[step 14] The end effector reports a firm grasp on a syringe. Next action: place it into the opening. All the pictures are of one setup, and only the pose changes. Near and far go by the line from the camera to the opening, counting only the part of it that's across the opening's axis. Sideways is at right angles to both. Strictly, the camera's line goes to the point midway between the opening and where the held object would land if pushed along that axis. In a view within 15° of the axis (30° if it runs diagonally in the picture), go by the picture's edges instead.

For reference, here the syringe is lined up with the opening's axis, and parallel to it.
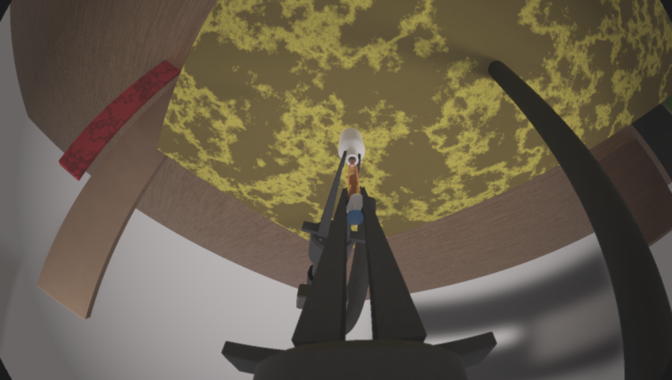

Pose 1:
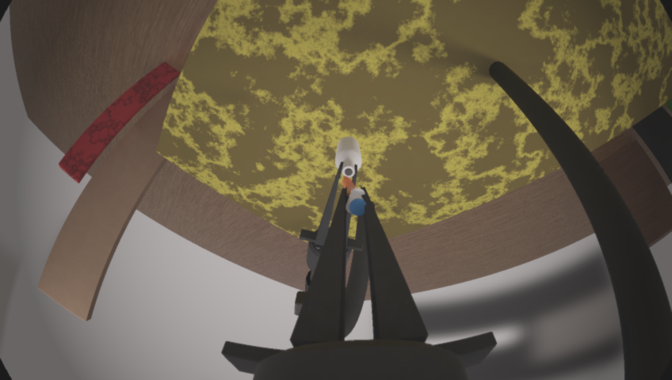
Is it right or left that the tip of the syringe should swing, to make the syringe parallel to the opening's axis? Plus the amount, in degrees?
Right, 4.6°
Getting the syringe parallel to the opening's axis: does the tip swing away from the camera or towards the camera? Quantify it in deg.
Towards, 13.4°

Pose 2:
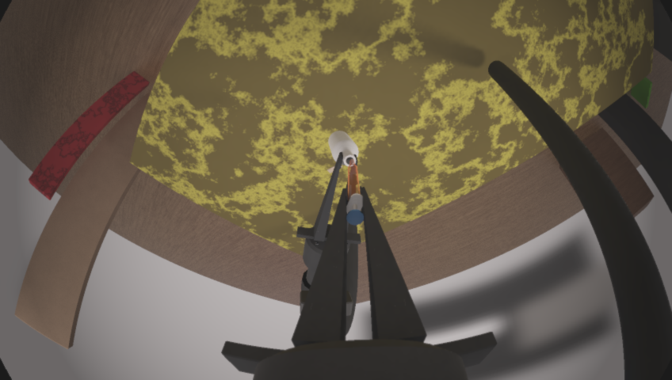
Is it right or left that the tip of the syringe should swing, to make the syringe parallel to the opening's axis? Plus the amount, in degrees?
Left, 8.3°

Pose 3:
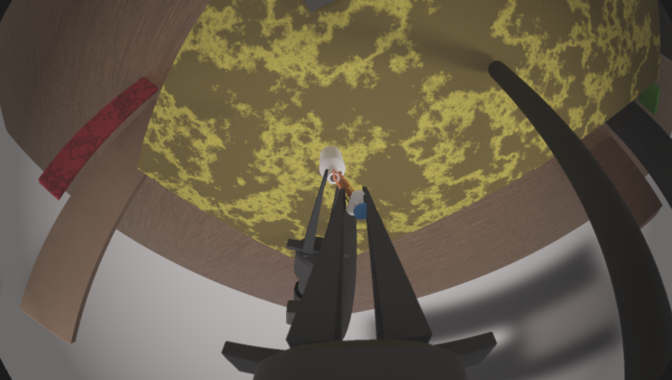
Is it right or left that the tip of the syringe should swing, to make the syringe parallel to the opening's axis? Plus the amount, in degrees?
Right, 7.1°
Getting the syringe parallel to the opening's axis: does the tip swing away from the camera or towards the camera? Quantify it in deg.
Towards, 3.2°

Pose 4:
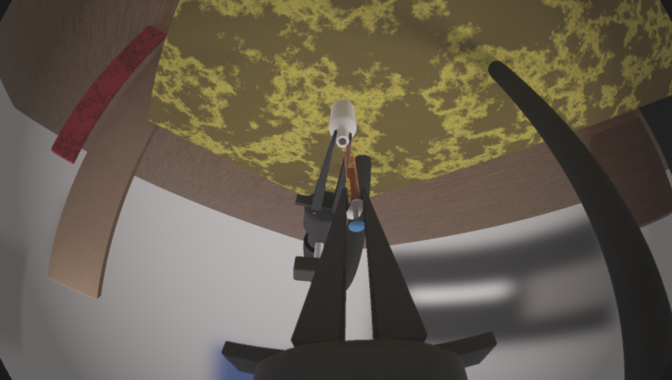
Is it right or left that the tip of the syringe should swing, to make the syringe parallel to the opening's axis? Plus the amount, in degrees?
Right, 2.2°
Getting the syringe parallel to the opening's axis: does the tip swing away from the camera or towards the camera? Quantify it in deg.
0.0°

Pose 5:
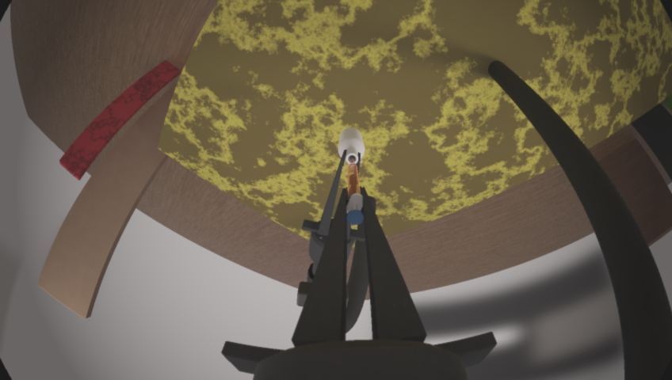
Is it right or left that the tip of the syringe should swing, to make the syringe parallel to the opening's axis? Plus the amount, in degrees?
0.0°
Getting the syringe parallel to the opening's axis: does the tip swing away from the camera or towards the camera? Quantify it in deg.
0.0°

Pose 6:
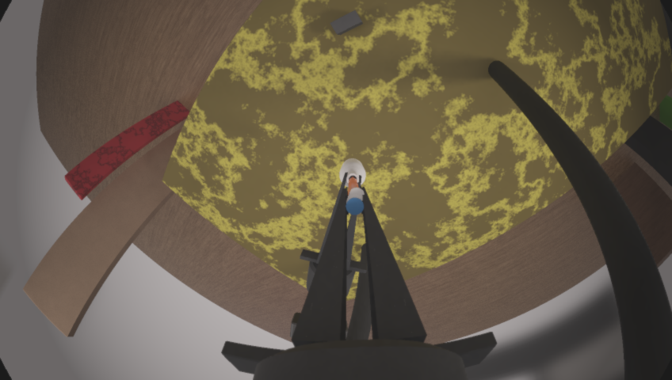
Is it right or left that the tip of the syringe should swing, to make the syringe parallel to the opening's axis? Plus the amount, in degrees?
Right, 0.4°
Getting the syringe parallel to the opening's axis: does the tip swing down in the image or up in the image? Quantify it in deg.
0.0°

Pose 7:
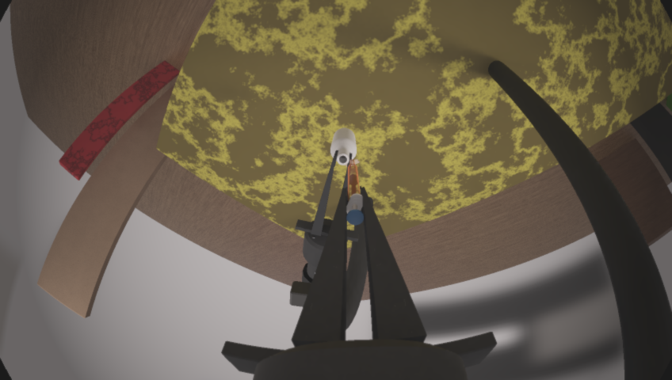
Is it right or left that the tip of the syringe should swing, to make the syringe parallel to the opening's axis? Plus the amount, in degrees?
0.0°
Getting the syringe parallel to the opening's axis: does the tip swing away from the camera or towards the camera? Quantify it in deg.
0.0°
